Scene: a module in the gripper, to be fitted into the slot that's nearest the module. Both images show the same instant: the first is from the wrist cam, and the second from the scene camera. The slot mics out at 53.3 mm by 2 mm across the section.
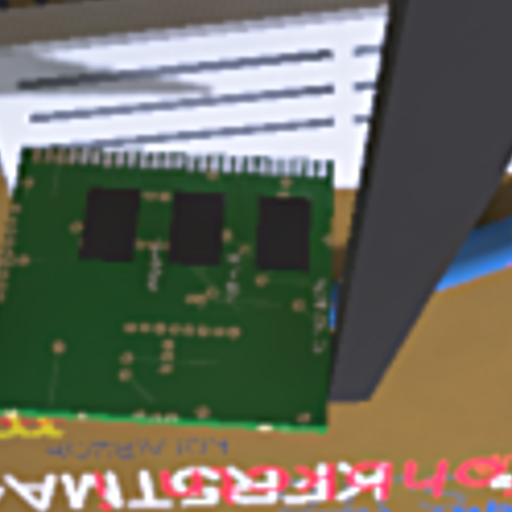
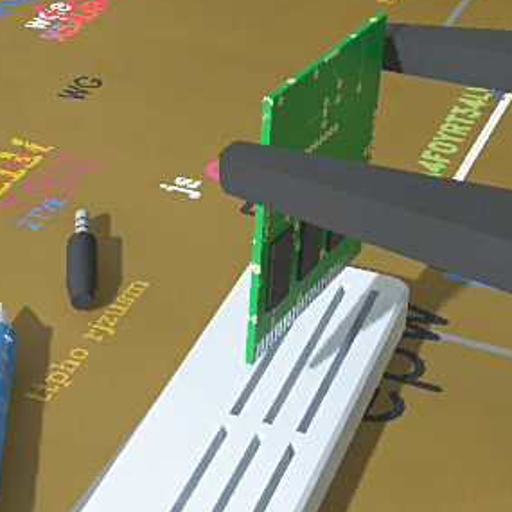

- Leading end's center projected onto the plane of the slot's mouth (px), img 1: [178, 110]
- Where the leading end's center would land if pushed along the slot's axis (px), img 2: [303, 347]
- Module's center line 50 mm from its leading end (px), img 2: [328, 74]
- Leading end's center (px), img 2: [306, 304]
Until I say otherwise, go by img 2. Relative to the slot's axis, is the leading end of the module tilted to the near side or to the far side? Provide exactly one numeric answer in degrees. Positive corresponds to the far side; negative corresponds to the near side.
-3
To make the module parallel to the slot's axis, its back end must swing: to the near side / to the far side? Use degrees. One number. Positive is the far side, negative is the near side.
-3
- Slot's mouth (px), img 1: [178, 104]
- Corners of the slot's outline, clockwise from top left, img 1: [27, 114], [331, 84], [332, 94], [30, 123]
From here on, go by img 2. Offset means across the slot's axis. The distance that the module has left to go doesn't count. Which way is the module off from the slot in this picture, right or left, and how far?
Left, 1 mm
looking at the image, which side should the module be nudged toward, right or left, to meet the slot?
right
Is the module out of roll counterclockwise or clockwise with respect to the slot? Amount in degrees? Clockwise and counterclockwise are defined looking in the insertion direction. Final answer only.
Clockwise, 7 deg
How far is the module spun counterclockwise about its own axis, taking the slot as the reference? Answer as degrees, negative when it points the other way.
-7
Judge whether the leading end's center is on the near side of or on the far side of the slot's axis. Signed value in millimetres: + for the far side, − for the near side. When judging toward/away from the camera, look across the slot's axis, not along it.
0
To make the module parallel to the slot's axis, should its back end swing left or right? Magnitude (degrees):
Left, 1 deg
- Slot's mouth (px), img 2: [308, 348]
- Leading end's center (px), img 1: [177, 155]
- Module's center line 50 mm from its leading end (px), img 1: [152, 397]
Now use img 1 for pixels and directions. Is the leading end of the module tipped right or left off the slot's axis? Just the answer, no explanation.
Right
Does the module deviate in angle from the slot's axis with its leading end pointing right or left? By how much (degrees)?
Right, 3 deg
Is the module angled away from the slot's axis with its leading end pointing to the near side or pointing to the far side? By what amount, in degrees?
Near side, 1 deg
